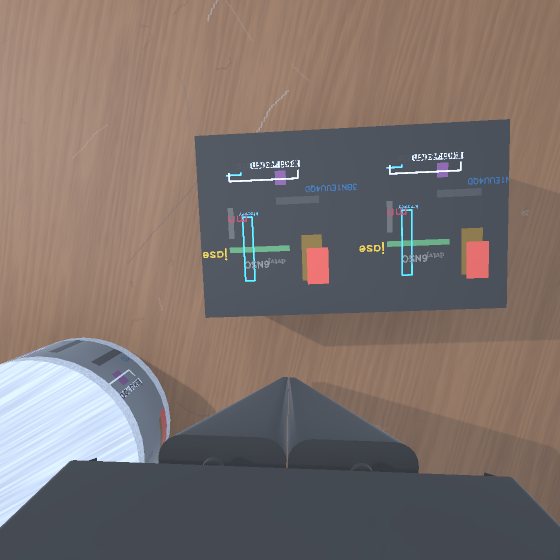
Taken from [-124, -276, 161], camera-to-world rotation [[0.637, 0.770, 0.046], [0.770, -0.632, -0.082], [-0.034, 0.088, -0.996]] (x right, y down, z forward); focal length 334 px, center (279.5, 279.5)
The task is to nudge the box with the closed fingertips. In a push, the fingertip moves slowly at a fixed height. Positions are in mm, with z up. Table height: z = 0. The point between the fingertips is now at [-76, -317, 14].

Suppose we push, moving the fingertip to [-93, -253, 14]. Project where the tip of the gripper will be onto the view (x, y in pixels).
[378, 269]

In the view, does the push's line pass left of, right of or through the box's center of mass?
Right of it

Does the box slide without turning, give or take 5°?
No.

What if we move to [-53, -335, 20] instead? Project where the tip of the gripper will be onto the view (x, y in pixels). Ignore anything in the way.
[290, 458]

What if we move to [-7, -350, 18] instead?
[327, 549]

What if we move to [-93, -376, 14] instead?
[168, 437]

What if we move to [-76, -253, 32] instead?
[417, 307]

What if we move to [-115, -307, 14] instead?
[252, 309]
